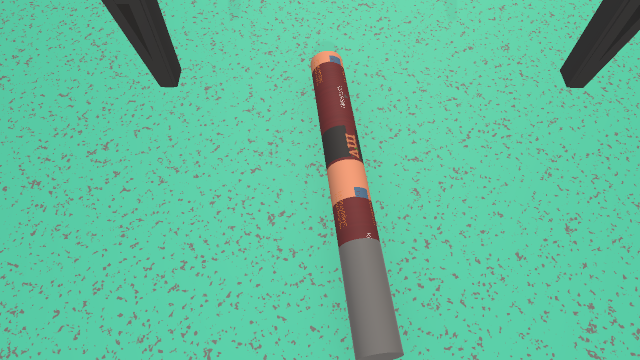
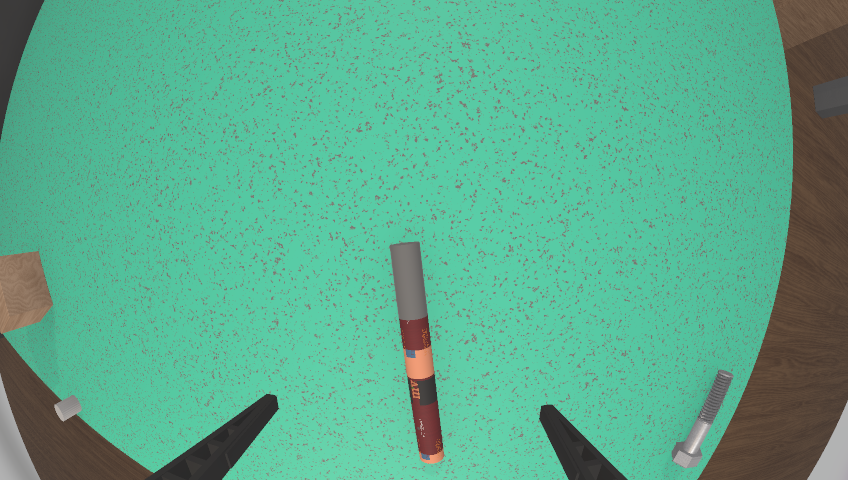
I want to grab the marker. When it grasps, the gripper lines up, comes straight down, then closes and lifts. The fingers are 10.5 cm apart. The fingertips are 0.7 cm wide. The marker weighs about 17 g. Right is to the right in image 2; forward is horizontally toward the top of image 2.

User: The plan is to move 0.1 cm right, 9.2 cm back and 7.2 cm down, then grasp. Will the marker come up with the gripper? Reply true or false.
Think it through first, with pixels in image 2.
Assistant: Open fingertips: (342, 459) and (494, 464)
Their height above the table: 0.4 cm
Way in: clear.
Between the pads: nothing. They close 0.9 cm to the side of it.
Answer: false

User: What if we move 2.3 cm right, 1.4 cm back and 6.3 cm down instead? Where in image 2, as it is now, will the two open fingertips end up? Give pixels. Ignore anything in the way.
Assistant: (362, 372) and (544, 372)

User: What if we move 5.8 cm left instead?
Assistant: (174, 379) and (390, 415)

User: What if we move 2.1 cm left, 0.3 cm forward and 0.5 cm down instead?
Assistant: (239, 384) and (485, 404)
